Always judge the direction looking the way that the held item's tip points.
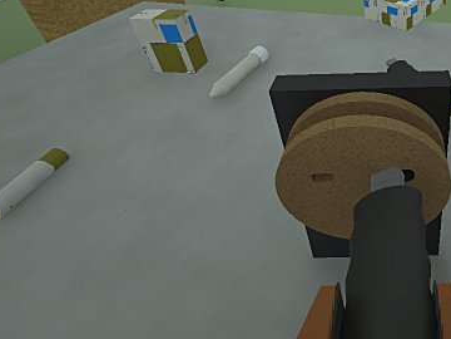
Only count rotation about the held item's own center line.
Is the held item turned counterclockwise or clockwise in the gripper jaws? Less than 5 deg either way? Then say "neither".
counterclockwise
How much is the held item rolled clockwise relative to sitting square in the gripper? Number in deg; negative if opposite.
-24.7
